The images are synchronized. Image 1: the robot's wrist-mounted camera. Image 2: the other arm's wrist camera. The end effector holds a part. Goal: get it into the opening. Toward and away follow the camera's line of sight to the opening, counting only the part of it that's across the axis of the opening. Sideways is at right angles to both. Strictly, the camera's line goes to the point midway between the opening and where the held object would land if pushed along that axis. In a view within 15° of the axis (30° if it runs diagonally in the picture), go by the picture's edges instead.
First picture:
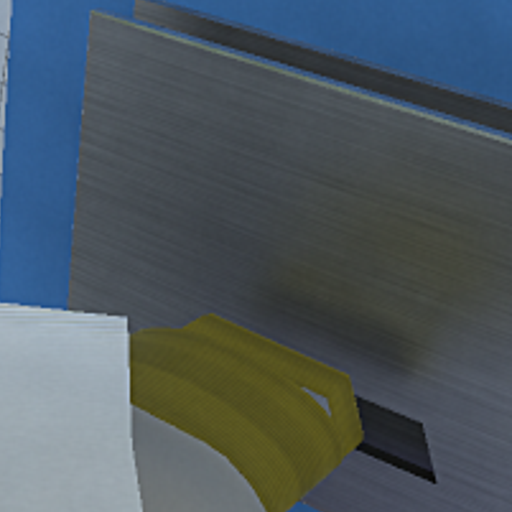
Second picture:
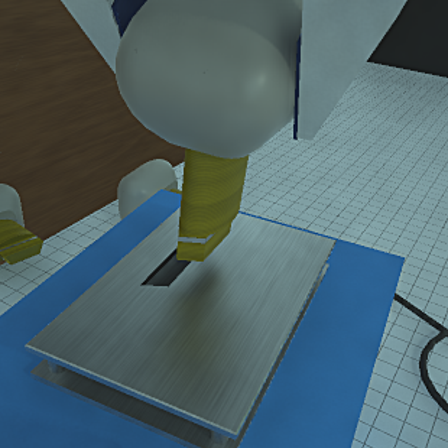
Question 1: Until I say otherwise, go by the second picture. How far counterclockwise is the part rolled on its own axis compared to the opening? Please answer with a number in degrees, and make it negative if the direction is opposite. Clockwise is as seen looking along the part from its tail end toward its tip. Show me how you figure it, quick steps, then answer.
Across its tip, its midline runs from [197, 240] to [216, 247]
Matched to the opening, that would run from [196, 240] to [216, 247]
So it's rolled about 1° clockwise
=> -1
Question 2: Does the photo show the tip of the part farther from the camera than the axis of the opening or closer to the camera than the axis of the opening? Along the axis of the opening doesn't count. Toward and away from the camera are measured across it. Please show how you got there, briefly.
The second picture: tip at [206, 243], opening at [173, 266]
The first picture: tip at [275, 367], opening at [342, 417]
Let g be the gap along the axis, d the offset away from the second picture's camera, and s the offset to the right in the second picture
s ≈ 10.5 mm
In the second picture it looks 8.0 mm out along the axis: 0.84 g + 0.55 d - 0.02 s = 8.0
In the first picture it looks -10.7 mm across the axis (down is positive): -0.6 d - 0.8 s = -10.7
Solving: g = 7.3 mm, d = 3.8 mm
=> farther
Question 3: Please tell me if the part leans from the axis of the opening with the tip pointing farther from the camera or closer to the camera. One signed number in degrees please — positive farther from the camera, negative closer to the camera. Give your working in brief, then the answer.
If it were straight, the part would be seen about 60° from end-on
It's seen about 59° from end-on
Its tail end leans 60 - 59 = 1° closer to the camera, so its tip points farther from the camera
=> 1
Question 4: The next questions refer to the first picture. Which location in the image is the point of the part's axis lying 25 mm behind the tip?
[158, 449]
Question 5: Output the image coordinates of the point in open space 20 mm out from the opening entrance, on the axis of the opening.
[262, 487]
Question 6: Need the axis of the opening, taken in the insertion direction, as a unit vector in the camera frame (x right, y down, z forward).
[0.60, -0.17, 0.78]
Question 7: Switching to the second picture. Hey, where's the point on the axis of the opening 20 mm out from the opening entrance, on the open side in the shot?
[176, 210]
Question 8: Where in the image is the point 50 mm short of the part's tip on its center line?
[229, 76]
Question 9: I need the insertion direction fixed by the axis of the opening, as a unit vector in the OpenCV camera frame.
[-0.06, 0.74, 0.67]
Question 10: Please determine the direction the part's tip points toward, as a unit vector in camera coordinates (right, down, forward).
[-0.08, 0.73, 0.68]
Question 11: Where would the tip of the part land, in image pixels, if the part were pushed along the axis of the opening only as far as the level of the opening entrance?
[204, 262]
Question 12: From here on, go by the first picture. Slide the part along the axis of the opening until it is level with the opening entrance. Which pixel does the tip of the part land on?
[303, 345]
